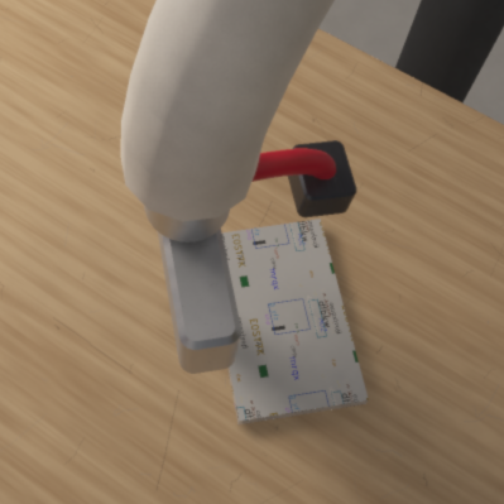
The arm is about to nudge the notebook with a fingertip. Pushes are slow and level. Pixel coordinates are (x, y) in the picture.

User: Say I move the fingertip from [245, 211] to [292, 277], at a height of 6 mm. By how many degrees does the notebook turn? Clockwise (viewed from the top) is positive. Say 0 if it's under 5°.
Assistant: 12
